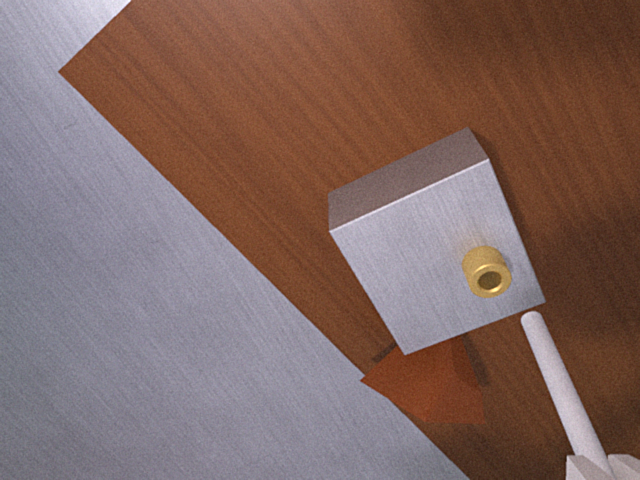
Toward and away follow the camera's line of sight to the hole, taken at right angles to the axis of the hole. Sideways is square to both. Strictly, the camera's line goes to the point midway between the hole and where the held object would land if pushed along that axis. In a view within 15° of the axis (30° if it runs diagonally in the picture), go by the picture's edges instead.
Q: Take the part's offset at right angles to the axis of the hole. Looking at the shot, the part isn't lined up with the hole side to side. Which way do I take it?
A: Left

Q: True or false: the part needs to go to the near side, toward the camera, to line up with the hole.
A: True

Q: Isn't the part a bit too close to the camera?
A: No

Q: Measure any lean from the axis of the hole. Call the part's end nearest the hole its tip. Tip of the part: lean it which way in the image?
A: Left

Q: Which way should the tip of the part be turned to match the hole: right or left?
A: Left
